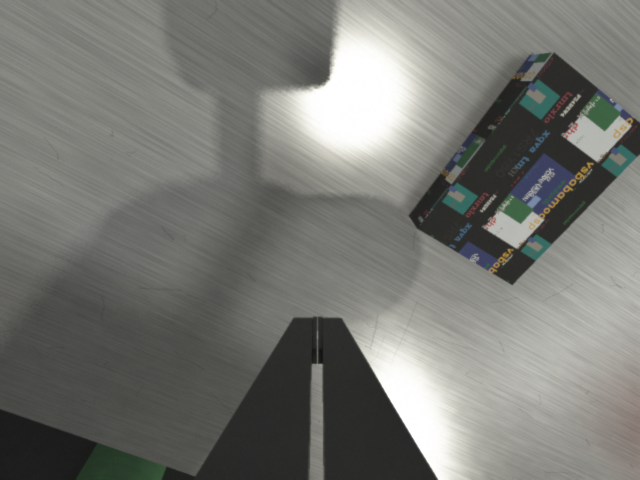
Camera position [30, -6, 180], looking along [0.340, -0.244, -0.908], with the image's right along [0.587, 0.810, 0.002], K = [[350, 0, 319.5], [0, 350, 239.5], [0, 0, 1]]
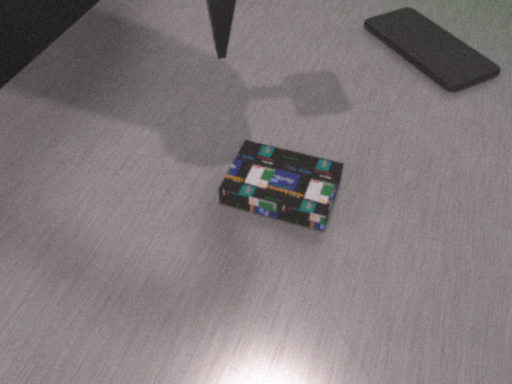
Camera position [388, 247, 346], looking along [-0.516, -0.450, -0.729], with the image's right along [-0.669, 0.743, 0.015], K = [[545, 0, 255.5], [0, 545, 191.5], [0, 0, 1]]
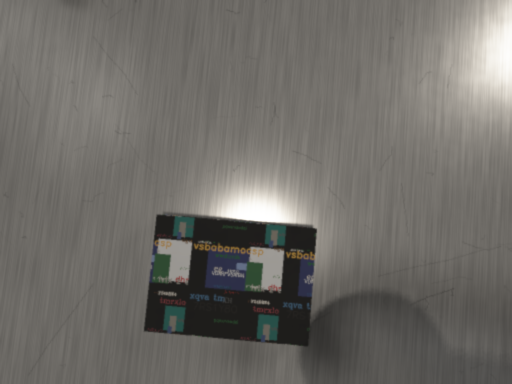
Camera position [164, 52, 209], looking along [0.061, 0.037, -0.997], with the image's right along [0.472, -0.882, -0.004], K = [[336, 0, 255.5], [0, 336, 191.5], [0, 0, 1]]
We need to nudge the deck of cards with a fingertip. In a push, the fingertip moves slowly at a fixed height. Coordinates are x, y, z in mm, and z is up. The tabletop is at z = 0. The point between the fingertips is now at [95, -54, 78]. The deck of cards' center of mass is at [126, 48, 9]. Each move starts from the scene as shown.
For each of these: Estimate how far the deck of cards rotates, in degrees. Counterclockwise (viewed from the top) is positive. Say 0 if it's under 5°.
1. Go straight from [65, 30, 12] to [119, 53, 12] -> -20
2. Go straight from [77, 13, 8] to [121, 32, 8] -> 19
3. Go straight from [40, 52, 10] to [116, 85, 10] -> -38
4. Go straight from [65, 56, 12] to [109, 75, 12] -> -30
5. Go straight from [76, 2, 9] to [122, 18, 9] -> 23
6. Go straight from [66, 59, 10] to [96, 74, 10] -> -21
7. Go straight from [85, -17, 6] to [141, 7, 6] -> 33
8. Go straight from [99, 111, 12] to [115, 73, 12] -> 0
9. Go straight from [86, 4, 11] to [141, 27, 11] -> 39
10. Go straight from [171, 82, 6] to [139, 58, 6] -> 0
